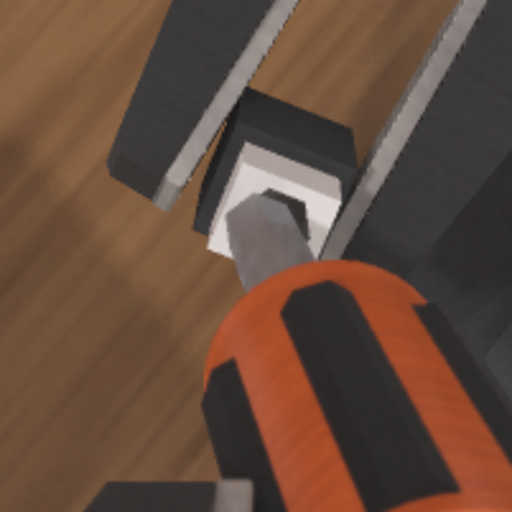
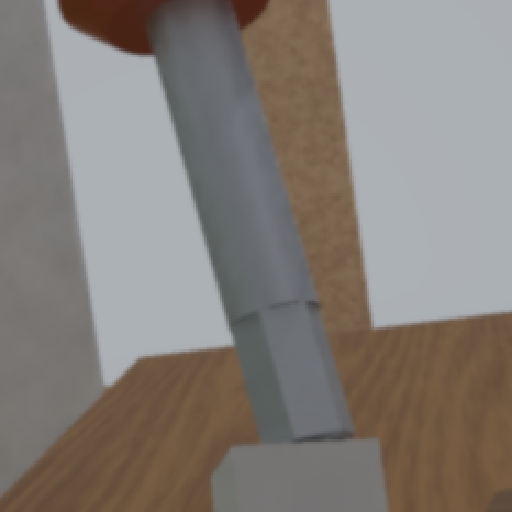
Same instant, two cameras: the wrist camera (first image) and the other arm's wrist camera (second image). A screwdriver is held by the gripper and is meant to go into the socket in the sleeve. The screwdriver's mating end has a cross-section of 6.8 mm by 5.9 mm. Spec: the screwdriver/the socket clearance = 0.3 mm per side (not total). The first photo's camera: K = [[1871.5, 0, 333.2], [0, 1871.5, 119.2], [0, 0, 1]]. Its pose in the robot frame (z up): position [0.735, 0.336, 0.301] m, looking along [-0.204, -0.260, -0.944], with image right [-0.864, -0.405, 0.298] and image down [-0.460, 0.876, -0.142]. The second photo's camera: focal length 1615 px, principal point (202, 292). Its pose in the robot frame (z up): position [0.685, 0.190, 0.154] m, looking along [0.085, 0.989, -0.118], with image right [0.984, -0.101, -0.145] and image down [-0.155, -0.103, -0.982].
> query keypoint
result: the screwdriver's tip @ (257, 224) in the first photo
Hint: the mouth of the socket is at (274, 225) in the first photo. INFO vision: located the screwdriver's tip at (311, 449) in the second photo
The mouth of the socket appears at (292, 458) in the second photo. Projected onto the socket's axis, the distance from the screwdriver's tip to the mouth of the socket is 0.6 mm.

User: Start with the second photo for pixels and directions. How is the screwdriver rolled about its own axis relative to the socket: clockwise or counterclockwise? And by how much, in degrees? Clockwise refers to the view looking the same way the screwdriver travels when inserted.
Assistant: clockwise, 1°
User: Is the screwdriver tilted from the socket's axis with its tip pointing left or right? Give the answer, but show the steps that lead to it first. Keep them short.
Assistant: Tip at (311, 449)
30 mm back along its center line: (205, 73)
If it were straight, that would be at (268, 69)
The difference has a component of 62.6 px left
At about 13.09 px/mm, that's 62.6 / 13.09 = 4.8 mm
Its rear end leans asin(4.8 / 30) = 9° that way, so its tip points right
Answer: right
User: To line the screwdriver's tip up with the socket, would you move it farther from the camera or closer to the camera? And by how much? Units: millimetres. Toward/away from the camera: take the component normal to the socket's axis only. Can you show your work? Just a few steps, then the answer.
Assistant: The second photo: tip at (311, 449), socket at (292, 458)
The first photo: tip at (257, 224), socket at (274, 225)
Let g be the gap along the axis, d the offset away from the second photo's camera, and s the offset to the right in the second photo
s ≈ 1.4 mm
In the second photo it looks 0.5 mm out along the axis: 0.98 g - 0.22 d = 0.5
In the first photo it looks 0.0 mm out along the axis: 0.26 g + 0.8 d - 0.54 s = 0.0
Solving: g = 0.7 mm, d = 0.7 mm
Answer: closer, 0.7 mm
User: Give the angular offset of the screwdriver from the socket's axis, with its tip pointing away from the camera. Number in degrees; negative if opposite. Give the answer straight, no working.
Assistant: 3
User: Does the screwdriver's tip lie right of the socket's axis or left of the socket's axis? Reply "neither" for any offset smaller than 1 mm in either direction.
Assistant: right
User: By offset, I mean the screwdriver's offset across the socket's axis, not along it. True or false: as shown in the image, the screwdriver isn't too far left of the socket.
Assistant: True
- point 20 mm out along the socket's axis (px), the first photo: (272, 286)
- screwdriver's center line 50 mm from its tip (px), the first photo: (358, 444)
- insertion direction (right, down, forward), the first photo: [-0.02, -0.21, 0.98]
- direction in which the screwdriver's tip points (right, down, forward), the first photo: [-0.18, -0.25, 0.95]
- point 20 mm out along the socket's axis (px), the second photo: (263, 195)
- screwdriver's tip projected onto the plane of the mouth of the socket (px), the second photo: (312, 458)
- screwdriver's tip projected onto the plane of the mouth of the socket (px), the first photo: (257, 223)
